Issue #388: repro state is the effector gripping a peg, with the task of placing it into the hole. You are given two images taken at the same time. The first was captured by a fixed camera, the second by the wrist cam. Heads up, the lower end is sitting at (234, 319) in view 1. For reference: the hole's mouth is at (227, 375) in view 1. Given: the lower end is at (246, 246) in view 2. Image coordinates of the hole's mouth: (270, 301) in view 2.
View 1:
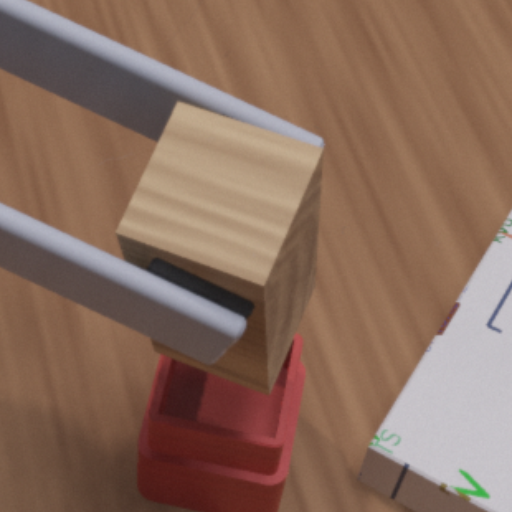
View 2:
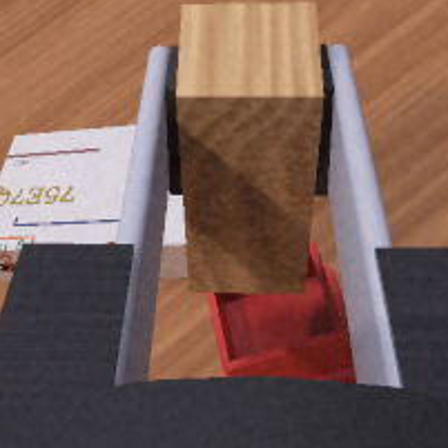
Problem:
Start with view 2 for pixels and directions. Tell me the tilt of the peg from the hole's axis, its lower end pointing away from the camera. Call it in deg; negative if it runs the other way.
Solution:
6

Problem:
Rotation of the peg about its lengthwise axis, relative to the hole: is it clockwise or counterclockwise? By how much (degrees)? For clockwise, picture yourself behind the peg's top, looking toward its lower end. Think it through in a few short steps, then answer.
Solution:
Across its lower end, its midline runs from (190, 246) to (302, 247)
Matched to the hole, that would run from (191, 255) to (300, 238)
So it's rolled about 12° clockwise
=> 12° clockwise

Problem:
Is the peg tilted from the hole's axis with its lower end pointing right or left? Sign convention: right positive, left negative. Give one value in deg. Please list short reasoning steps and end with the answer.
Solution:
Lower end at (246, 246)
50 mm back along its center line: (248, 68)
If it were straight, that would be at (171, 73)
The difference has a component of 72.2 px right
At about 5.99 px/mm, that's 72.2 / 5.99 = 12.1 mm
Its top leans asin(12.1 / 50) = 14° that way, so its lower end points left
=> -14
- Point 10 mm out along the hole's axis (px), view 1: (230, 349)
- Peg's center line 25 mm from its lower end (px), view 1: (228, 268)
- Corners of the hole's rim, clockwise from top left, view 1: (182, 317), (294, 339), (275, 438), (157, 413)
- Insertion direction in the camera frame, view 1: [0.03, 0.55, 0.83]
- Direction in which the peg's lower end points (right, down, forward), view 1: [0.16, 0.34, 0.93]
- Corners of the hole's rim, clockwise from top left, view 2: (210, 276), (308, 245), (335, 330), (229, 361)
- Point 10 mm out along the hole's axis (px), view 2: (258, 276)
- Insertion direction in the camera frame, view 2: [0.33, 0.66, 0.67]
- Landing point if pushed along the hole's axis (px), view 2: (270, 302)
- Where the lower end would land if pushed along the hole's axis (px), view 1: (227, 375)
